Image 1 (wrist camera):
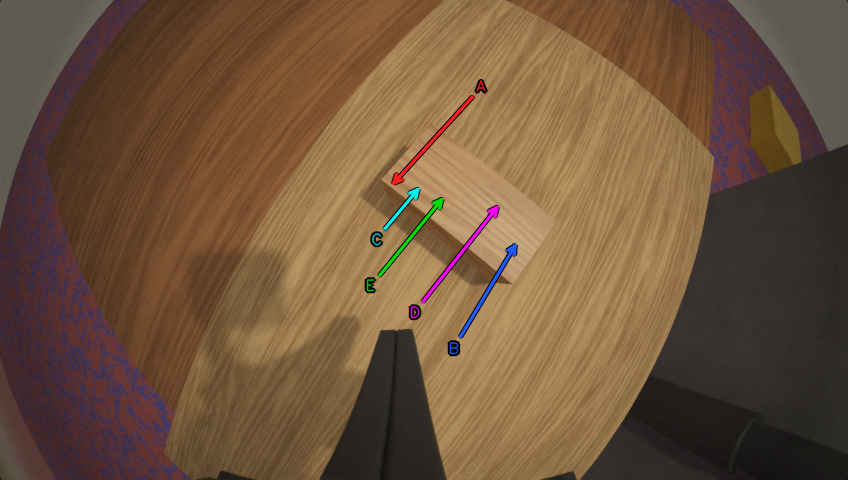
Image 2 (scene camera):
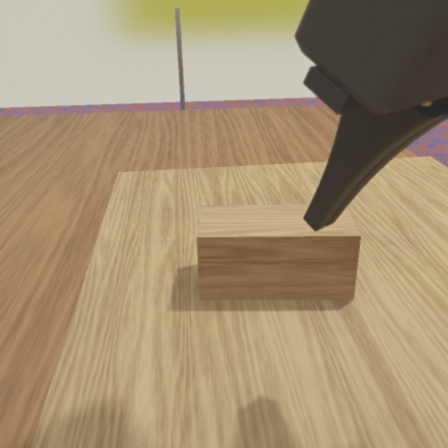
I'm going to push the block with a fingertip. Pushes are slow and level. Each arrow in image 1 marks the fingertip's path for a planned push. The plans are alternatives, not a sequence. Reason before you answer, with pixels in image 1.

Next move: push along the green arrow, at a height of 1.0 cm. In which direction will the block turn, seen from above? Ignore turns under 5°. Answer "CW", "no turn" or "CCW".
Center of mass: (466, 208)
Path: (379, 275) to (441, 199)
Looking along the push, its line passes 1.6 cm left of the center of mass.
Pushing on the left turns it clockwise.
Answer: CW

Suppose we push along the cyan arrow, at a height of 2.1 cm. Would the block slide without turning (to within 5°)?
Center of mass: (466, 208)
Path: (385, 228) to (417, 189)
Looking along the push, its line passes 3.0 cm left of the center of mass.
Pushing on the left turns it clockwise.
Answer: No
